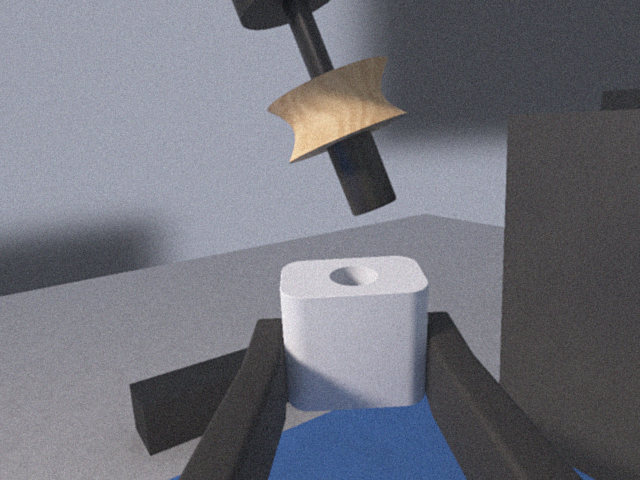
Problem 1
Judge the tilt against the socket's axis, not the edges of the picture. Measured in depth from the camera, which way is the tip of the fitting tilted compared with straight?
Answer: Toward the camera
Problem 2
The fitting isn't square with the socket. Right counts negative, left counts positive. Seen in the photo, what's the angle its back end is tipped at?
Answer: 21°
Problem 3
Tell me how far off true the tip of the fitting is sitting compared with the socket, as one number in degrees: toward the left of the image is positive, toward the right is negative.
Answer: -21°
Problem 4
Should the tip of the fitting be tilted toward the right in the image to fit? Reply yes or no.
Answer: no
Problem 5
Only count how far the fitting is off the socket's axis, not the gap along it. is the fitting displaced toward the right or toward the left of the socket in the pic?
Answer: toward the right
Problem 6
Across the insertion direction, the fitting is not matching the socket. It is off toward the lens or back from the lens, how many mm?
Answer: Toward the lens, 1.3 mm.
